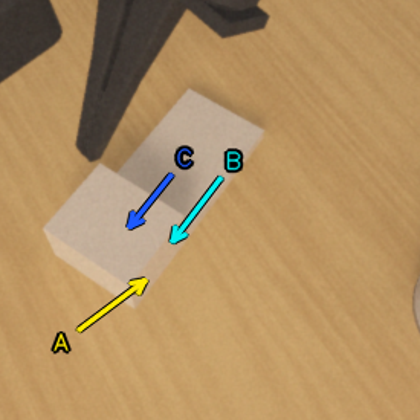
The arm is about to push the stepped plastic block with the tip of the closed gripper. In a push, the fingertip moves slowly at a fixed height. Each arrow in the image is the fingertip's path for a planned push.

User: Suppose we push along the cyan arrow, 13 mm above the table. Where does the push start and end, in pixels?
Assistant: From (220, 178) to (172, 240)

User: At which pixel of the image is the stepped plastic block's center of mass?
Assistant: (140, 210)

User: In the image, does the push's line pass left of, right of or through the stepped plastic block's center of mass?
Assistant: Right of it

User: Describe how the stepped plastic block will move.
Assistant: It slides, and turns clockwise by about 10° (seen from above).
